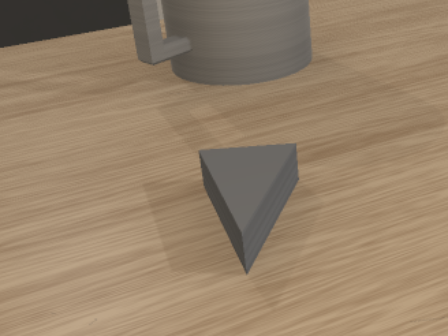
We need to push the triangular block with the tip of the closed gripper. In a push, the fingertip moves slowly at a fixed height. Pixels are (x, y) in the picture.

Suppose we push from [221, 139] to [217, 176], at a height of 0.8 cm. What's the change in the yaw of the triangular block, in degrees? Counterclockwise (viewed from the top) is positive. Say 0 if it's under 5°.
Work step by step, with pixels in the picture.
In the picture, it goes mostly down.
The center of mass is at [248, 190].
The push's line passes left of the center of mass.
Pushing down, left of the center of mass, turns it counterclockwise.
Answer: 23
